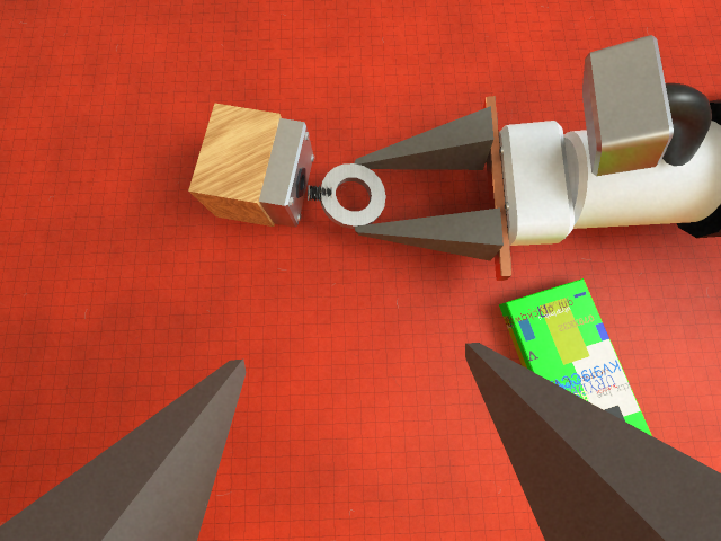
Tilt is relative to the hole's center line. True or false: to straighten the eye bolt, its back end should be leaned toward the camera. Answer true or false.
true

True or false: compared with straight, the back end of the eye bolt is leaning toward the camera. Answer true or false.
false

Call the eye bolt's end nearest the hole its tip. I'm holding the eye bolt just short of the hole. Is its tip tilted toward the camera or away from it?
Toward the camera.

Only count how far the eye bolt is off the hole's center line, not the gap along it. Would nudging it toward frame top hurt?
No

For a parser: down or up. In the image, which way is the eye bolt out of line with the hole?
down

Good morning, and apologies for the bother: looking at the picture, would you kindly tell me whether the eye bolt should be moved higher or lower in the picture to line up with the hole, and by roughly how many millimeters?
Higher, by 5.3 mm

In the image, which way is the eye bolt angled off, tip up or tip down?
Tip down
